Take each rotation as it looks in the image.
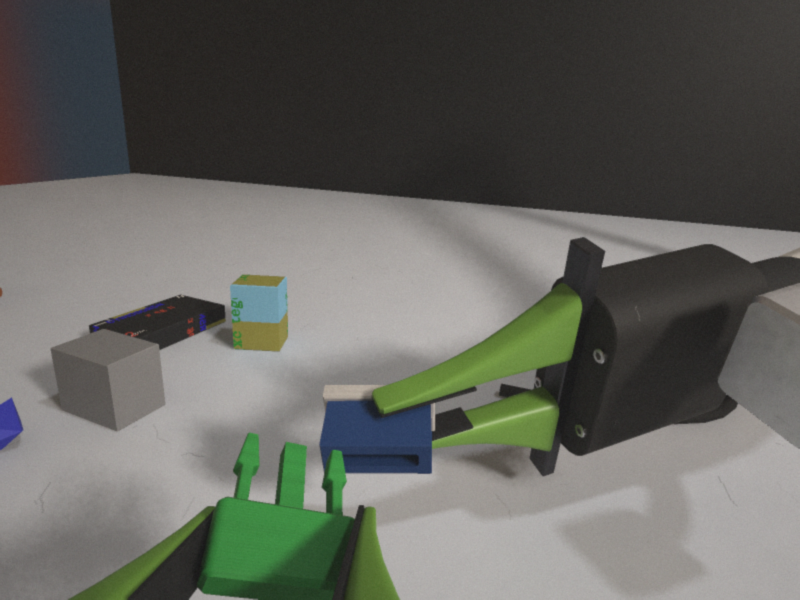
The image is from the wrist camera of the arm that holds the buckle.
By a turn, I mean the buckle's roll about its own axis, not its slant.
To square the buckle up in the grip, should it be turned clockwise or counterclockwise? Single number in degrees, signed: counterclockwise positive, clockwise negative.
+25

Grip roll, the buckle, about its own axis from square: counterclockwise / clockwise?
clockwise
